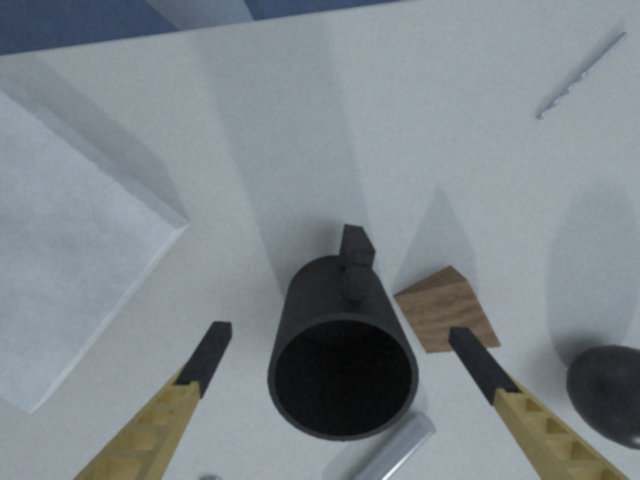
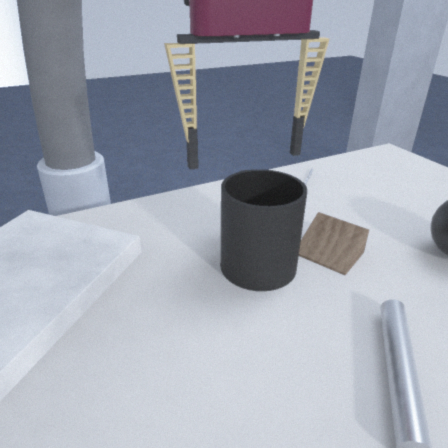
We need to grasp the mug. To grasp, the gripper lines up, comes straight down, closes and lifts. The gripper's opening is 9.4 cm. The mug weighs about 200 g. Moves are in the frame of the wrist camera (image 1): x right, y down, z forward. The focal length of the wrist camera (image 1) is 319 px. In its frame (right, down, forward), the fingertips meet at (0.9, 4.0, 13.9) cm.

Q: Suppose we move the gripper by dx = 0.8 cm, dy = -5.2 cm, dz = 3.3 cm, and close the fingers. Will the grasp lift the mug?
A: No.

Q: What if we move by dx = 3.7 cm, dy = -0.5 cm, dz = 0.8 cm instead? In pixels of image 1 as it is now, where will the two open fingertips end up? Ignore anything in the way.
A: (318, 314) and (522, 319)

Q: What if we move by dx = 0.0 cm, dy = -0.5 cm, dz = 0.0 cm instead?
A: (232, 318) and (448, 323)

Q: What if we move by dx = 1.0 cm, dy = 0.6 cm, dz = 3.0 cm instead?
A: (267, 325) and (444, 329)
